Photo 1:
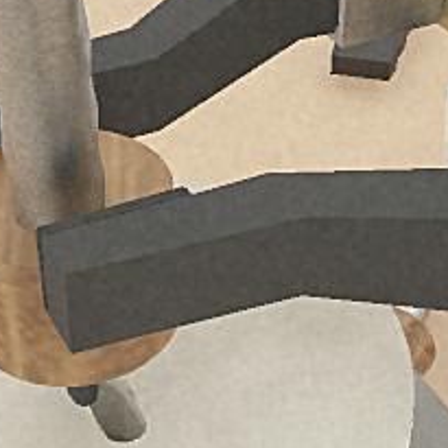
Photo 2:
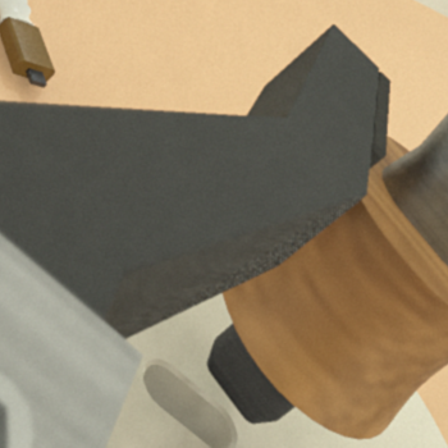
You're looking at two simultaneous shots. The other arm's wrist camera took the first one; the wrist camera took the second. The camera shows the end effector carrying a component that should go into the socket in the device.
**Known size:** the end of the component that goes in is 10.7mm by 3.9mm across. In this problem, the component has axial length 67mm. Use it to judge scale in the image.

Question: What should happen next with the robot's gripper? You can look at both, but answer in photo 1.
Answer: Twist the component 23° counterclockwise, as seen from its rear end. Move the component 3.2 mm right and 1.9 mm toward the camera. Then push it straight in.
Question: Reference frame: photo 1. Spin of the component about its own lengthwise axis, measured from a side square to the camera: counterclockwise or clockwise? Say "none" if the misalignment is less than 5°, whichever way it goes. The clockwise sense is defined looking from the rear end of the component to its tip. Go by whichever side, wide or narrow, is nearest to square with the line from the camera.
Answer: Clockwise
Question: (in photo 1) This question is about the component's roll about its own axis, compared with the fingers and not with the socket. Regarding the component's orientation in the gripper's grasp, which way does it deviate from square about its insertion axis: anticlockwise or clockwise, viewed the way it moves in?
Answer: Clockwise
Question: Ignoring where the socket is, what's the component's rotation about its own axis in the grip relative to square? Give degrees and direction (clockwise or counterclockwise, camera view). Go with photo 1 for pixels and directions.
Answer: 23° clockwise
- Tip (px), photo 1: [85, 381]
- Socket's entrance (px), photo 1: [114, 405]
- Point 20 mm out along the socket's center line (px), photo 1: [99, 284]
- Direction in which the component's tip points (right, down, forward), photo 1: [0.08, 0.72, 0.69]
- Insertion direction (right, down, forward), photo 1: [0.08, 0.72, 0.69]
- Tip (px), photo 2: [233, 389]
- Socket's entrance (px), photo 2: [191, 405]
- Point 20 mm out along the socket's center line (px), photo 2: [325, 292]
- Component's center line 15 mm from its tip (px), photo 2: [332, 307]
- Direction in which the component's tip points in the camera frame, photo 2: [-0.69, 0.66, 0.30]
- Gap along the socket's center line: 2.9 mm
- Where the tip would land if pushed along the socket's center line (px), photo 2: [214, 405]
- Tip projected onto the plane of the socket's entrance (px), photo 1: [87, 398]
